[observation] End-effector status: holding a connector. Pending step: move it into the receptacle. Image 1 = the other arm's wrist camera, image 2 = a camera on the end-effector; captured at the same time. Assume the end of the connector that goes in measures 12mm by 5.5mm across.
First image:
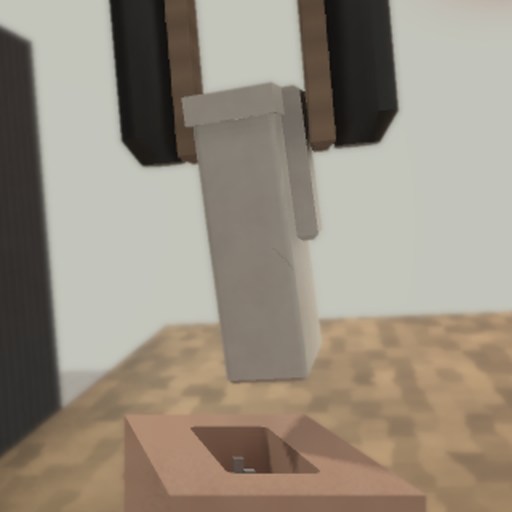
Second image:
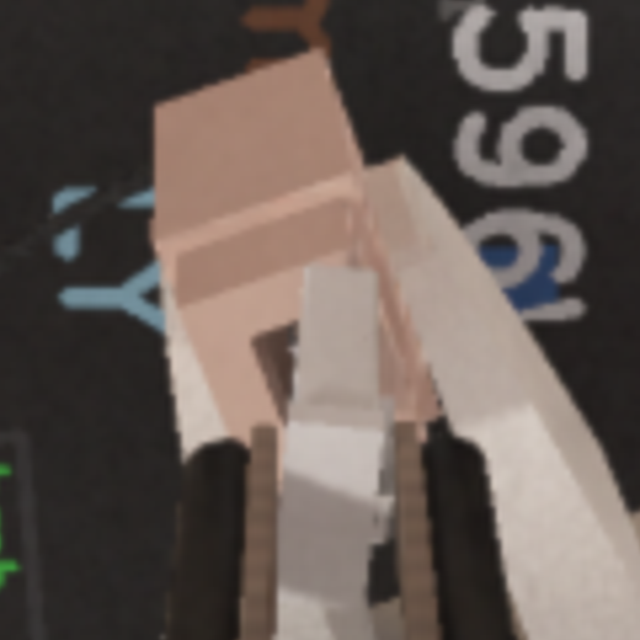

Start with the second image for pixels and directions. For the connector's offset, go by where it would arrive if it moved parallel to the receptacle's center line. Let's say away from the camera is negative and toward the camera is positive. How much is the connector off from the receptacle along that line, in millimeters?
+6.9 mm
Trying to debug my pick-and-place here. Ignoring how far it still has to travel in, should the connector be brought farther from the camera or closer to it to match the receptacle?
Farther
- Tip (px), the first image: (277, 363)
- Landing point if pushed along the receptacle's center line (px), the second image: (329, 306)
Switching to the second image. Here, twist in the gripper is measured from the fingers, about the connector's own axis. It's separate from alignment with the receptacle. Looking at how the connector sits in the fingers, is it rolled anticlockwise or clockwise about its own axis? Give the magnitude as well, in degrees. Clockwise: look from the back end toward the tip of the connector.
Clockwise, 6 degrees
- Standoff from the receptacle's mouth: 4.6 mm
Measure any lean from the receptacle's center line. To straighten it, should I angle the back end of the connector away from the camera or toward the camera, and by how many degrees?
Toward the camera, 3 degrees
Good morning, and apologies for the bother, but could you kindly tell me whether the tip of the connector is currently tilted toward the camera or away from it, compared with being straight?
Toward
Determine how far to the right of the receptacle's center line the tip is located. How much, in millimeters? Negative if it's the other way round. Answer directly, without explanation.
2.6
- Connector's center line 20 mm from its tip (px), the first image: (242, 95)
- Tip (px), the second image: (335, 336)
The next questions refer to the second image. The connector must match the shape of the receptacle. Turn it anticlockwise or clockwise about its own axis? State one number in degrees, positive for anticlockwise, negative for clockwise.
24
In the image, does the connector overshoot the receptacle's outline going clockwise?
Yes.
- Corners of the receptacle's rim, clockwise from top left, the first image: (188, 426), (266, 426), (323, 473), (227, 473)
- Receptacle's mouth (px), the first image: (249, 447)
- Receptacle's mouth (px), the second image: (309, 392)
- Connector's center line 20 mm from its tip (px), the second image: (326, 517)
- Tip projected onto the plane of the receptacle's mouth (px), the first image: (277, 425)
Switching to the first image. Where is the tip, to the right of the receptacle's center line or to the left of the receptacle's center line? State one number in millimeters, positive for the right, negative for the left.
1.9
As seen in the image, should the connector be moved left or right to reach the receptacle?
Left
